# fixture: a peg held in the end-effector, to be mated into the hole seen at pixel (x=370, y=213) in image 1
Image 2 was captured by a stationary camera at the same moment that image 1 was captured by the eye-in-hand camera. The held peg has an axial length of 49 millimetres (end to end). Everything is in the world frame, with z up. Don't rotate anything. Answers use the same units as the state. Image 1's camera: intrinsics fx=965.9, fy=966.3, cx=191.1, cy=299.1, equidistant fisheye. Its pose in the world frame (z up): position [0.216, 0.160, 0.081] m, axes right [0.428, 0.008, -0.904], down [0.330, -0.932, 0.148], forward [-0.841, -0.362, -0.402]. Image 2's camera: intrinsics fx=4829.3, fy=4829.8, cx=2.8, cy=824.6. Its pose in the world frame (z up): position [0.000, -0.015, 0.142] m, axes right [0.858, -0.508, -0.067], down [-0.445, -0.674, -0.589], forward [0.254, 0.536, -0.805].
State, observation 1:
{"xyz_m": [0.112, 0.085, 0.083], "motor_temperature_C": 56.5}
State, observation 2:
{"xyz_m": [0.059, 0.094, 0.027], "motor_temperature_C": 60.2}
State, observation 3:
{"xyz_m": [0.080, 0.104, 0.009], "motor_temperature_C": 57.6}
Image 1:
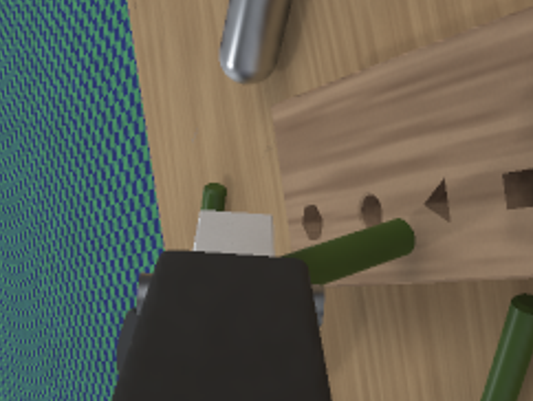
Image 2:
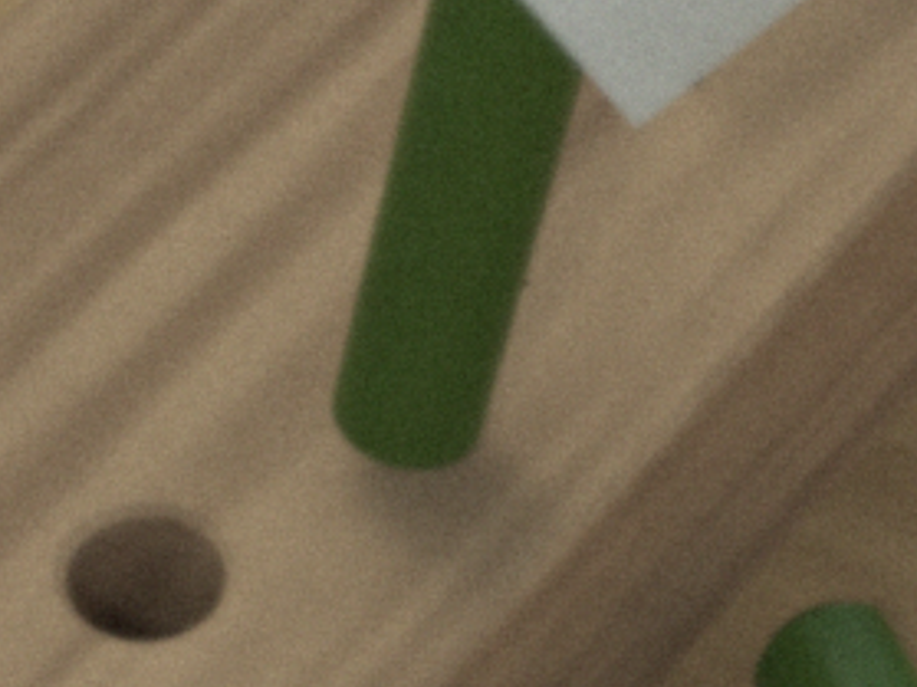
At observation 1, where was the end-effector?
[0.112, 0.085, 0.083]

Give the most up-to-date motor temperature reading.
57.6 C
